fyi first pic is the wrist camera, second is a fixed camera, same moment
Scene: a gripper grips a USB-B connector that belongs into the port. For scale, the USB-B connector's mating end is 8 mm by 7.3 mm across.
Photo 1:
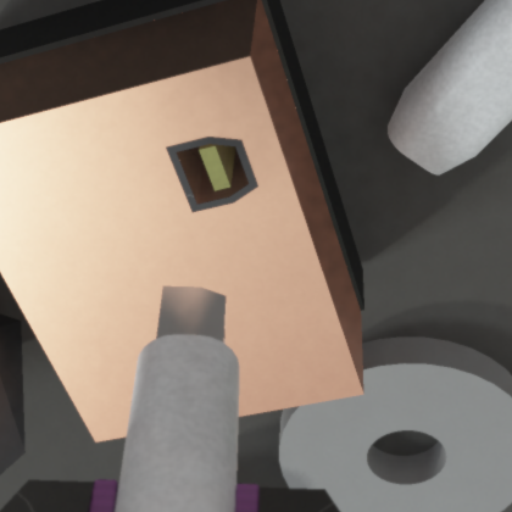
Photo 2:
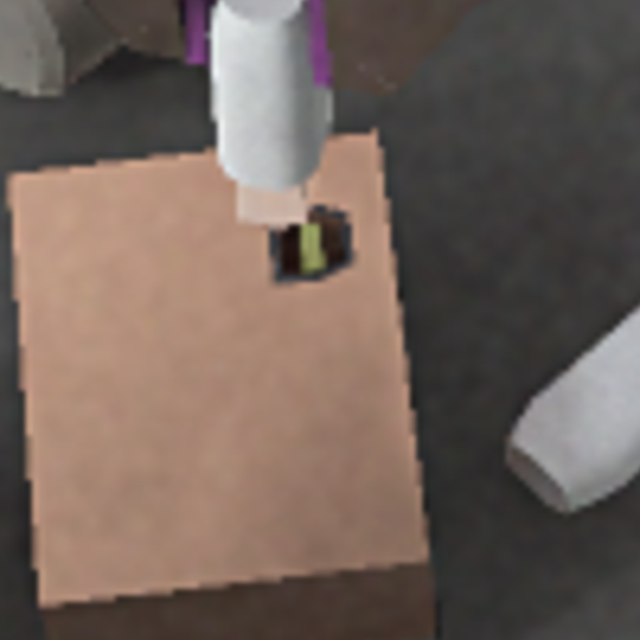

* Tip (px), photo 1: (195, 312)
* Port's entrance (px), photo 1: (214, 172)
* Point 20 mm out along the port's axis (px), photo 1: (199, 266)
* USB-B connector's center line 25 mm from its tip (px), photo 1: (180, 470)
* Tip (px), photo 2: (279, 197)
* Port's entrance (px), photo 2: (310, 242)
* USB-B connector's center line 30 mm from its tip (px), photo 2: (270, 40)
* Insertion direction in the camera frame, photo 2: [0.06, 0.46, 0.88]
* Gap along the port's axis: 20 mm
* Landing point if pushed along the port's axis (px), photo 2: (292, 291)
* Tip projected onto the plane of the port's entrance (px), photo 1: (209, 215)
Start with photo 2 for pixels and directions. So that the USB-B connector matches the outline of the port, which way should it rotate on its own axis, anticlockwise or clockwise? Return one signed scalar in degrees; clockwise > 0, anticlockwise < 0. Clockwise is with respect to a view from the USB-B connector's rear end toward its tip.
-19
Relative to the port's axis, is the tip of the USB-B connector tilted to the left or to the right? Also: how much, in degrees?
Left, 3 degrees
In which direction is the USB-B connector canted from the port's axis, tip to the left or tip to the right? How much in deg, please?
Left, 3 degrees
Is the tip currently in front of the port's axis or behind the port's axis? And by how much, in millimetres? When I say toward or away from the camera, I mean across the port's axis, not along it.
In front, 6 mm
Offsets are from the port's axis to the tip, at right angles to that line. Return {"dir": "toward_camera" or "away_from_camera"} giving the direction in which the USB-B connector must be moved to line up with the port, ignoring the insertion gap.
{"dir": "away_from_camera"}
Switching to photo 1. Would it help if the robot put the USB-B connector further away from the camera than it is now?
No
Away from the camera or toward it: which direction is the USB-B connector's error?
Away from the camera.
